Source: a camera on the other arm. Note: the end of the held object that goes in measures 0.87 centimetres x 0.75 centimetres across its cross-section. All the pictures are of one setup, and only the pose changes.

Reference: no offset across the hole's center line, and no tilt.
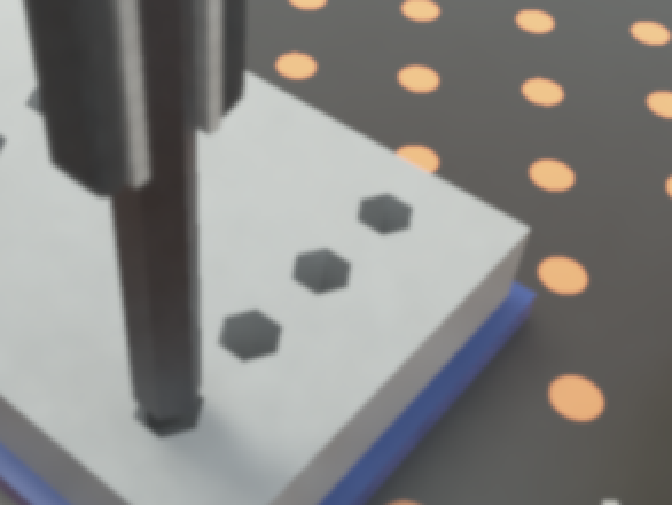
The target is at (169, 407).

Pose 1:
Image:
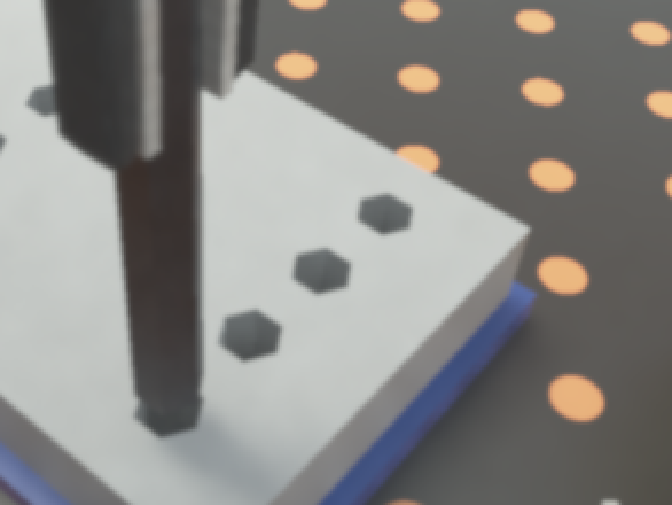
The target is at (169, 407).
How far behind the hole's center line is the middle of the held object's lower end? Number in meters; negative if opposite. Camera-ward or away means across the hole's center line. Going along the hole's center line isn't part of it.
-0.0015
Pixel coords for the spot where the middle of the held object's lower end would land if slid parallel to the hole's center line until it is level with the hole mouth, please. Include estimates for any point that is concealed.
(171, 417)
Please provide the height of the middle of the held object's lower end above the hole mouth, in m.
0.0063

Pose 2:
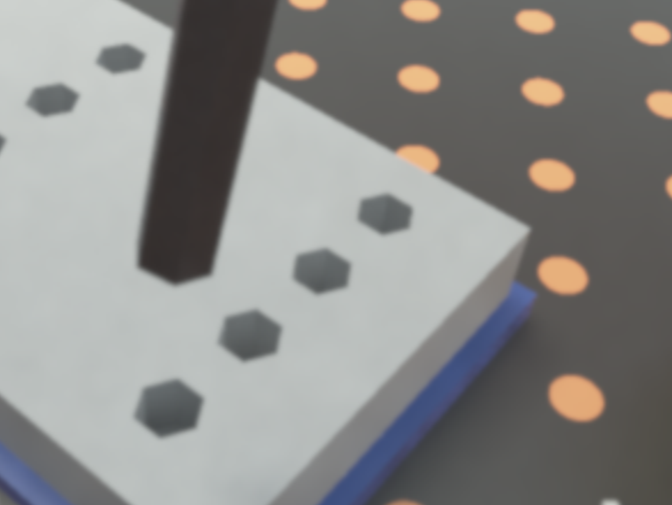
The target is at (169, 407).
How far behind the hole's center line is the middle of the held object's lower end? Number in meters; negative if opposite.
-0.0019
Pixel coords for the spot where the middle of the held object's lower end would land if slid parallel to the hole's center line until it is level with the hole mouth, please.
(181, 419)
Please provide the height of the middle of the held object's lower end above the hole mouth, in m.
0.0286

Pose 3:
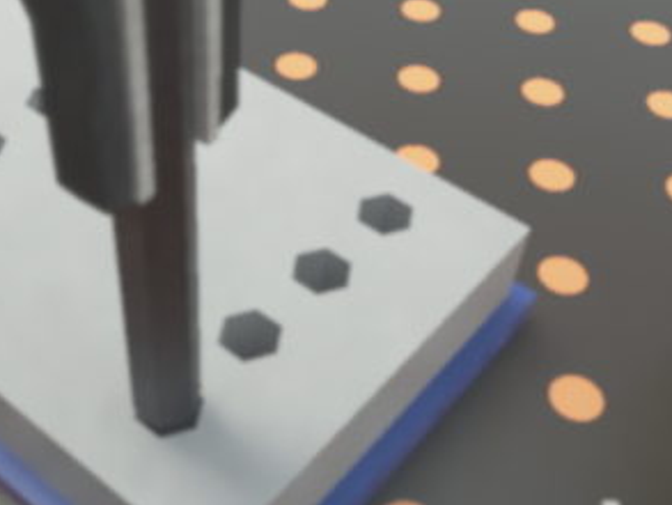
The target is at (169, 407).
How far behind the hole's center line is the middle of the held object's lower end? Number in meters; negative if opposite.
0.0002
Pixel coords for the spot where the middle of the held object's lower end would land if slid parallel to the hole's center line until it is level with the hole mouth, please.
(167, 406)
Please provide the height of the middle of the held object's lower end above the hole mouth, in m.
0.0011

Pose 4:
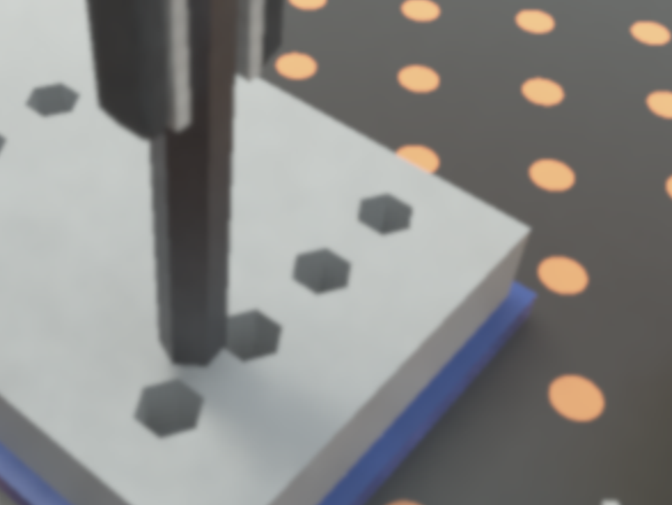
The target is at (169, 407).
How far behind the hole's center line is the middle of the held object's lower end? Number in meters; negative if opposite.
0.0075
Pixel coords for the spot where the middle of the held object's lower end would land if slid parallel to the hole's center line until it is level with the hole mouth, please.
(193, 357)
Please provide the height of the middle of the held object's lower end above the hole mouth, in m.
0.0027

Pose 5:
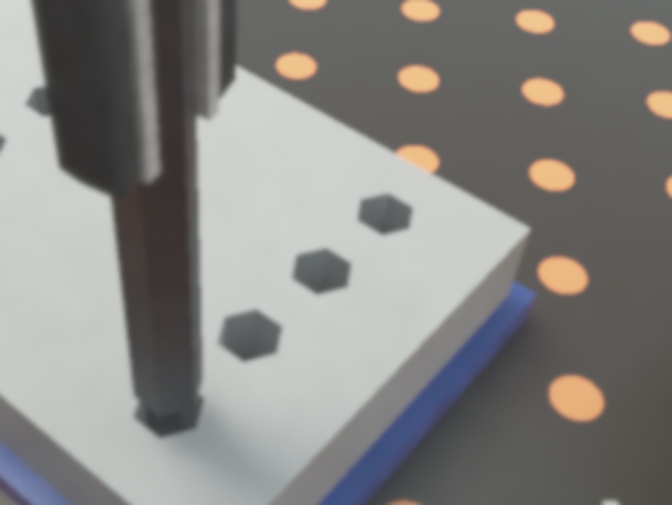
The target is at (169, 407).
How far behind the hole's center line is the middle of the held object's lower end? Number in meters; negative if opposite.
-0.0001
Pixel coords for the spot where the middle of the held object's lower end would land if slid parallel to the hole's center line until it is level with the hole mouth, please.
(170, 408)
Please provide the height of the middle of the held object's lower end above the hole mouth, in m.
0.0041

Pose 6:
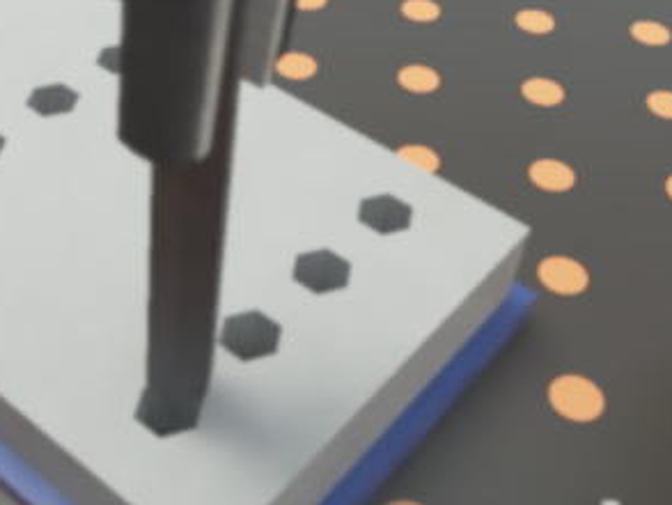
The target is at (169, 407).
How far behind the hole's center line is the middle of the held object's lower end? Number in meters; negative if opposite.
0.0021
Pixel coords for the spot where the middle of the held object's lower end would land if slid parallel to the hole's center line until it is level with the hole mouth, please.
(180, 392)
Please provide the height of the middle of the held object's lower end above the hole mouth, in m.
0.0027

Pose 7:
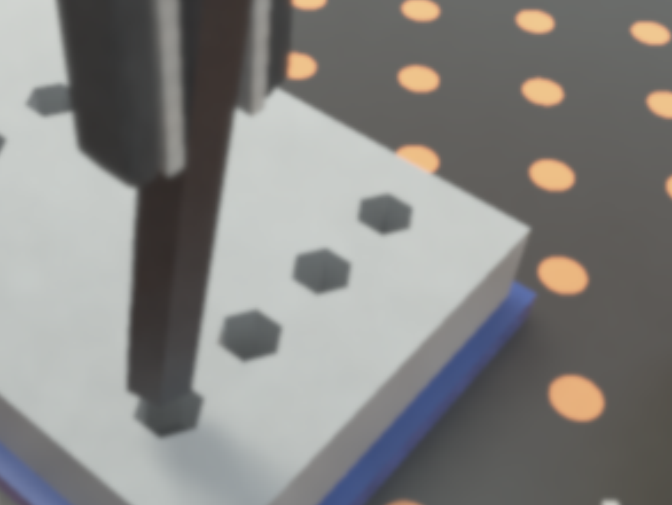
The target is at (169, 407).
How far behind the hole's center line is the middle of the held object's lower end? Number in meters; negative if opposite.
-0.0016
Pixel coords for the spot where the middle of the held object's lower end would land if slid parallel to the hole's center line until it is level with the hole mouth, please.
(161, 419)
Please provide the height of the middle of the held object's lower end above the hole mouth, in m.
0.0086
